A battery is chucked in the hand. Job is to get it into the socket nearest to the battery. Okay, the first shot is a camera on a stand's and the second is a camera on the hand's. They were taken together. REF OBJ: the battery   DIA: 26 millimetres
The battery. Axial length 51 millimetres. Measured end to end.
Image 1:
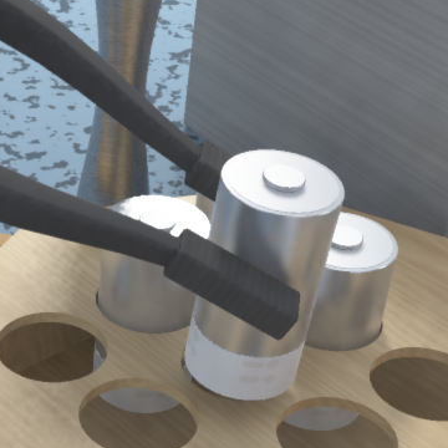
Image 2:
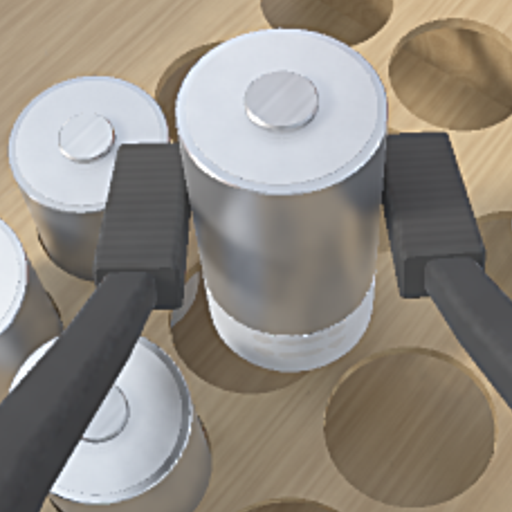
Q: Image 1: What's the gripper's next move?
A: Swing the battery's top 3° to the left, pivoting on its tip. Move the battery 7 mm further from the camera. Then push it straight in.
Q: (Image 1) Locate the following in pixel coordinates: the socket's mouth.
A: [237, 364]
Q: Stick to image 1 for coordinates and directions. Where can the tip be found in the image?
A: [239, 364]
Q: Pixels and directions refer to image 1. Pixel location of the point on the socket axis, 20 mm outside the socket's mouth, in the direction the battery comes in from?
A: [248, 296]
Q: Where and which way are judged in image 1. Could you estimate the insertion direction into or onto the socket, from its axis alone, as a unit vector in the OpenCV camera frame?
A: [-0.03, 0.78, 0.63]
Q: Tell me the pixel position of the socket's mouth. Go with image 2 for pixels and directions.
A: [251, 316]
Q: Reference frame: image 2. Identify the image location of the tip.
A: [291, 299]
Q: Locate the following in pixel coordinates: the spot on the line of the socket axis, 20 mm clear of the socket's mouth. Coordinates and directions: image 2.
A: [243, 262]
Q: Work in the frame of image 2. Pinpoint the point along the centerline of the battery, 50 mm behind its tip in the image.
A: [281, 104]
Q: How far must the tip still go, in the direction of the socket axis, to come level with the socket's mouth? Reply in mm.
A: 5 mm
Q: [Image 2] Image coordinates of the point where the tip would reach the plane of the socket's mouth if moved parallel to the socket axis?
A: [292, 312]
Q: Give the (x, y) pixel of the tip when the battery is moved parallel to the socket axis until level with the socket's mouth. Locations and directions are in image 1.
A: [236, 382]
